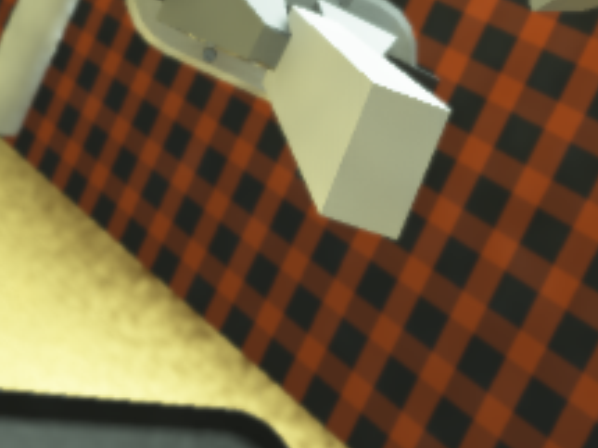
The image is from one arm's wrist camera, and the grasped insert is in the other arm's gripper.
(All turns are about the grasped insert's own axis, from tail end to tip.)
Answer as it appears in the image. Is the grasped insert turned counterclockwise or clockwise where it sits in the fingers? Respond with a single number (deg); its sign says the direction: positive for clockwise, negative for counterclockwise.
-5
